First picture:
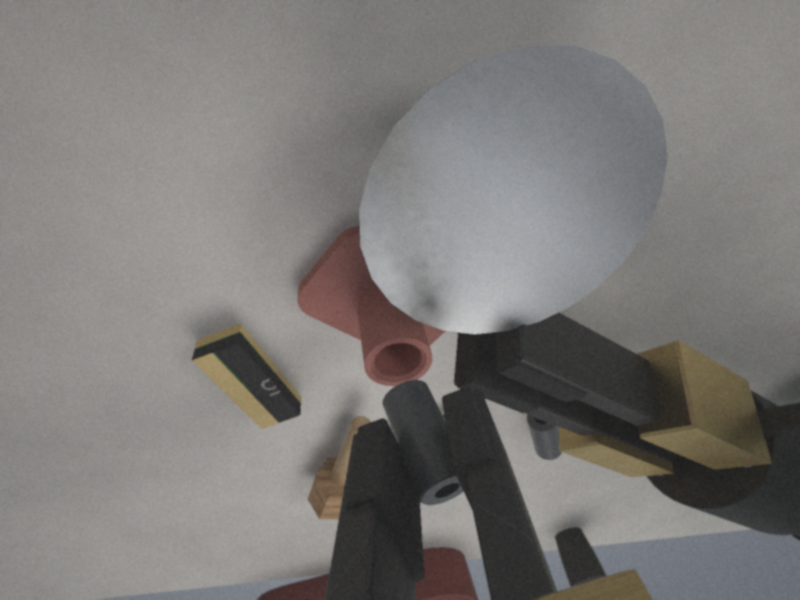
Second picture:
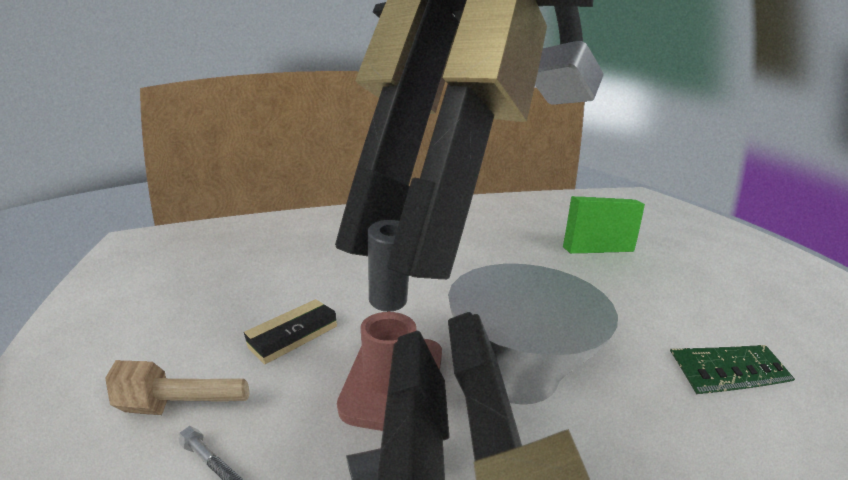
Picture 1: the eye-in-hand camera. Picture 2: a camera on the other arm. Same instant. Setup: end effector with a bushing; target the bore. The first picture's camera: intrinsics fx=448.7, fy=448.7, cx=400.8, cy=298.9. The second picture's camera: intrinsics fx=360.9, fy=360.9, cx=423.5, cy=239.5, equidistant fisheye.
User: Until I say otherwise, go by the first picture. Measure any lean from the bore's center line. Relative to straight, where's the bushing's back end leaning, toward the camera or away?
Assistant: It's leaning away from the camera.
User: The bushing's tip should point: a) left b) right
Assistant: b
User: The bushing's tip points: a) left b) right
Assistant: a
